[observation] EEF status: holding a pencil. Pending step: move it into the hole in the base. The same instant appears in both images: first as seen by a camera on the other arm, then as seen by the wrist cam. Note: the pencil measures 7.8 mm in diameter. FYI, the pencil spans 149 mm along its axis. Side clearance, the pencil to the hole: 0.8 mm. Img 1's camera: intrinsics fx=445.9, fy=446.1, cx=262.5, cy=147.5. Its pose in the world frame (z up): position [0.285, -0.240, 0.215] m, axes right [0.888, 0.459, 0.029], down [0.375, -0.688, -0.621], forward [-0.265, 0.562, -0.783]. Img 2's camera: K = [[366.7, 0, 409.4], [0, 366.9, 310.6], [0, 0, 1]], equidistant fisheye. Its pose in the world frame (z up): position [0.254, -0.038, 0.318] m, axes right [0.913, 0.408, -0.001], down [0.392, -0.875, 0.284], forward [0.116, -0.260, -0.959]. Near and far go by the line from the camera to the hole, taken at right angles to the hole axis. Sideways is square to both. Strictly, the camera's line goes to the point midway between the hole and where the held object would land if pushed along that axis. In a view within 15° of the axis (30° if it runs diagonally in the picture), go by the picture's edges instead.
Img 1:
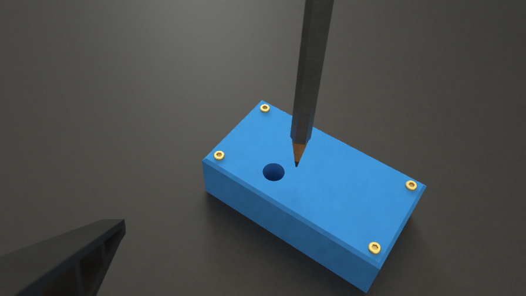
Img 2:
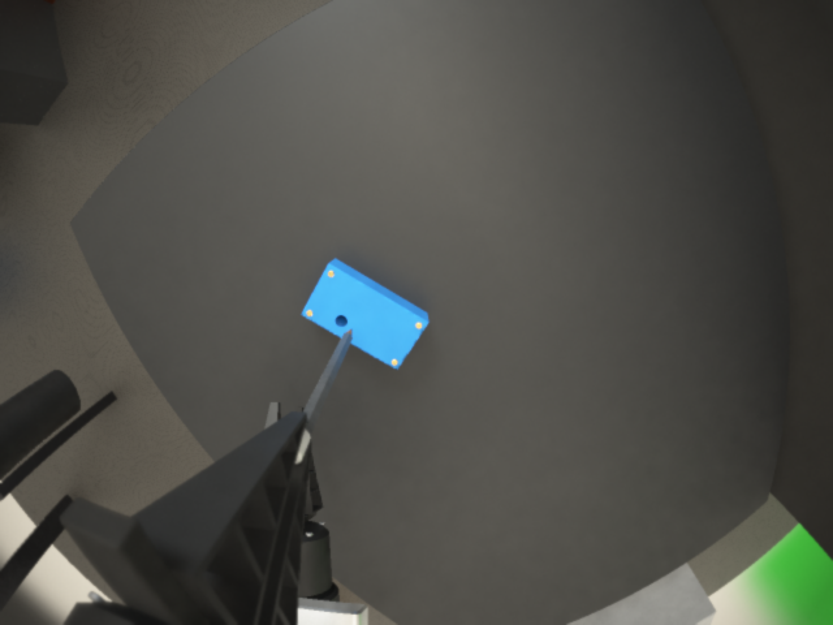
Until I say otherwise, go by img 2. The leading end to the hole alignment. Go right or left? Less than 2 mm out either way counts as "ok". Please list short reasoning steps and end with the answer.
Leading end at (351, 329), hole at (341, 321)
Gap along the axis ≈ 9.4 mm
Pushed straight in, it lands at (353, 325)
Its miss has a component of 12.4 px right
Scale that way ≈ 1.32 px/mm
Offset = 12.4 / 1.32 = 9.4 mm
=> Left
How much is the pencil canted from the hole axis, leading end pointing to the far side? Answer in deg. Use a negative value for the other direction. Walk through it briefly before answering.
If it were straight, the pencil would be seen about 21° from end-on
It's seen about 20° from end-on
Its rear end leans 21 - 20 = 1° to the near side, so its leading end points to the far side
=> 1
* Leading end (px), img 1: (296, 166)
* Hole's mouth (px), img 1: (273, 171)
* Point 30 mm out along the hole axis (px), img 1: (277, 125)
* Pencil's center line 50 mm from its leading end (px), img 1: (309, 72)
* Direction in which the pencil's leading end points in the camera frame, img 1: [-0.03, 0.64, 0.77]
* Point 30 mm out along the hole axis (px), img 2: (333, 334)
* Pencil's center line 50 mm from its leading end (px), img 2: (338, 355)
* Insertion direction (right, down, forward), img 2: [0.00, -0.28, 0.96]
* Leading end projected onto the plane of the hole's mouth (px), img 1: (294, 179)
